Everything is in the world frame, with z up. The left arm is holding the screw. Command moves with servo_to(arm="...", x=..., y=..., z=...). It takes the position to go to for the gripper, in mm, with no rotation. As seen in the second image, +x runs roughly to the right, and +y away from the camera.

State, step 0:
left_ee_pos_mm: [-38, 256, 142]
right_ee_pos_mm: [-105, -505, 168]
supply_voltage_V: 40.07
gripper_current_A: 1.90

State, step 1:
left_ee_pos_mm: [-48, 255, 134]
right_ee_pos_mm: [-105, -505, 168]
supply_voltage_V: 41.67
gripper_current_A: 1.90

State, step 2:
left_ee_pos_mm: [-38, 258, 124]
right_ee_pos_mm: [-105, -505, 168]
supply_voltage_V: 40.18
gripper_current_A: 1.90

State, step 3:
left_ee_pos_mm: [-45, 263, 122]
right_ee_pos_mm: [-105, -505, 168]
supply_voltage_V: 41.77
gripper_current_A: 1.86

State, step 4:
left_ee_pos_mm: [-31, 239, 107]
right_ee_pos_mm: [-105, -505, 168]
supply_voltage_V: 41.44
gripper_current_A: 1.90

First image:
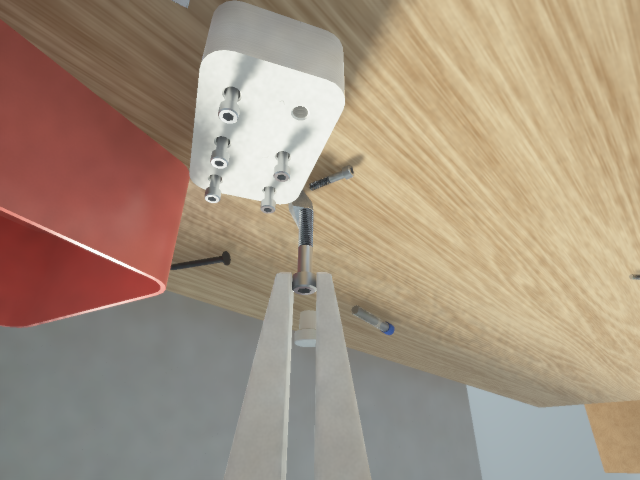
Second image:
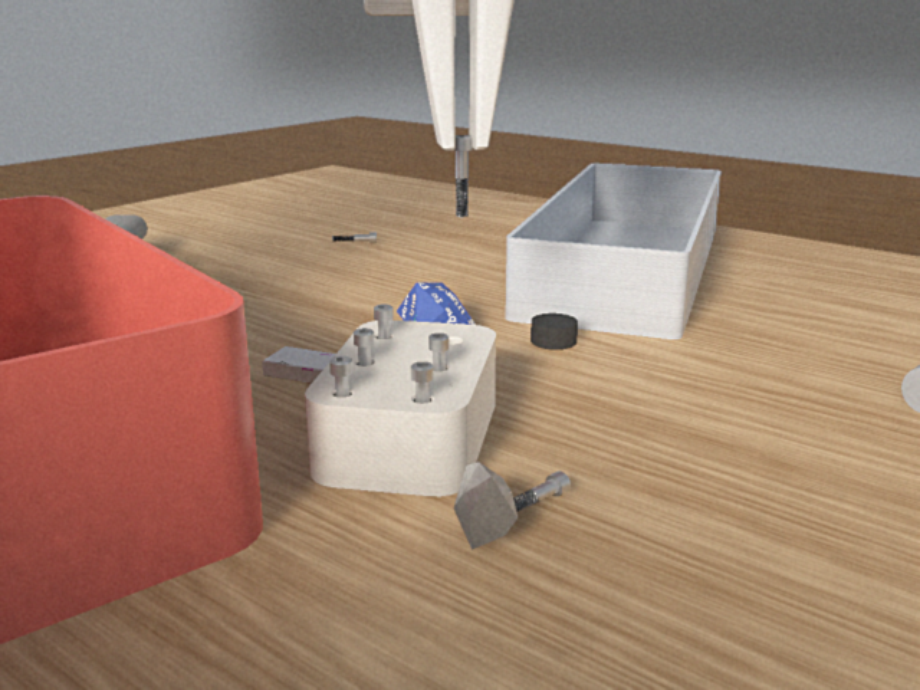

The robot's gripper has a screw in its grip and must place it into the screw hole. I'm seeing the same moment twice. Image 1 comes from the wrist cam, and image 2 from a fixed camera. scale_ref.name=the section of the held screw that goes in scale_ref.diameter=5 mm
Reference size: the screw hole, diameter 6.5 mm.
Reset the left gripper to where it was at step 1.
servo_to(arm="left", x=-48, y=255, z=134)
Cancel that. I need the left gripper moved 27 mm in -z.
servo_to(arm="left", x=-31, y=239, z=80)
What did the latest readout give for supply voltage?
41.44 V
